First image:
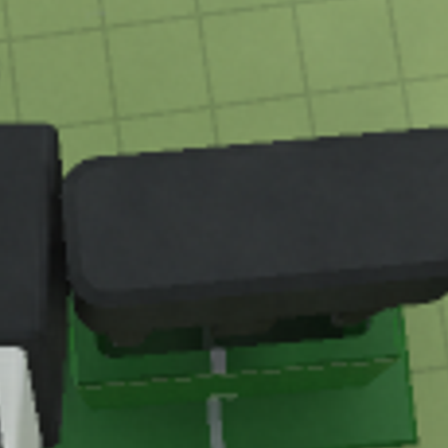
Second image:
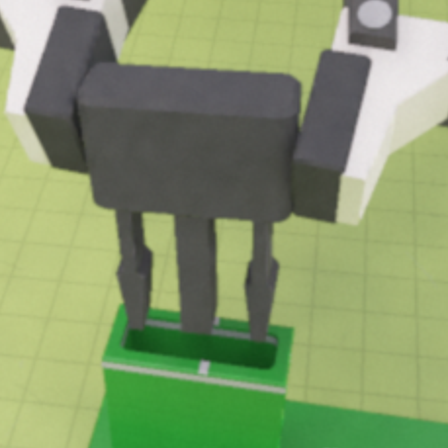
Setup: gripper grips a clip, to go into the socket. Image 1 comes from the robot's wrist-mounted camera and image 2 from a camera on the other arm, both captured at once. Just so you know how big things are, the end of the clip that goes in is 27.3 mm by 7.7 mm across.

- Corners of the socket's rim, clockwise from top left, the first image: [89, 272], [364, 249], [374, 335], [96, 359]
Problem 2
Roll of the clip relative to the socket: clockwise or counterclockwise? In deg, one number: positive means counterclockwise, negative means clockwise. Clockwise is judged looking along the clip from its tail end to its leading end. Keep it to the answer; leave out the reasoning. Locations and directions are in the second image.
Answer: 1
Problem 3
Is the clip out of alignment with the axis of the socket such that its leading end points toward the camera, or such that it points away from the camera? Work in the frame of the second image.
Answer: Toward
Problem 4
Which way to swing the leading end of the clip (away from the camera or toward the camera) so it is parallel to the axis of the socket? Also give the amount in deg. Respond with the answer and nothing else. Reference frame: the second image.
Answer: Away, 2 degrees
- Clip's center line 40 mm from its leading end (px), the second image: [191, 129]
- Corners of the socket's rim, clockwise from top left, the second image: [129, 313], [280, 334], [273, 371], [118, 349]
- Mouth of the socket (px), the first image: [231, 304]
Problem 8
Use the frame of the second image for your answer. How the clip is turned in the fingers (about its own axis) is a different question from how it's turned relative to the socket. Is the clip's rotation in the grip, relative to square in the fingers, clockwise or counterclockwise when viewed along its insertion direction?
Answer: Counterclockwise
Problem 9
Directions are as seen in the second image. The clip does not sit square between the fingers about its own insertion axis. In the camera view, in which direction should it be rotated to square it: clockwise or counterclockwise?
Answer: Clockwise
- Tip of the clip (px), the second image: [200, 319]
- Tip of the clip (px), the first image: [233, 297]
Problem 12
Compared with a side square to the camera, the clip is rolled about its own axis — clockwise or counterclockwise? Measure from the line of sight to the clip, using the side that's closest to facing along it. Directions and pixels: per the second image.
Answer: Clockwise
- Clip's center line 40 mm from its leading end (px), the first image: [277, 230]
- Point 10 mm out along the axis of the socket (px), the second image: [200, 304]
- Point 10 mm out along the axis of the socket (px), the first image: [234, 289]
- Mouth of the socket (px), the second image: [199, 341]
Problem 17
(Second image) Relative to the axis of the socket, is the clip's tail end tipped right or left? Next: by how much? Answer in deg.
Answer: Left, 2 degrees
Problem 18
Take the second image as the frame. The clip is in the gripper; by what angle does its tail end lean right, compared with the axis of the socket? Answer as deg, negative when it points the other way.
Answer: -2
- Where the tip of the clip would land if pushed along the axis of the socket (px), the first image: [231, 305]
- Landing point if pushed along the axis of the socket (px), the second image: [199, 340]
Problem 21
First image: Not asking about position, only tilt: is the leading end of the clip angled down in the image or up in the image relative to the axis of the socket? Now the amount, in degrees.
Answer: Up, 1 degree
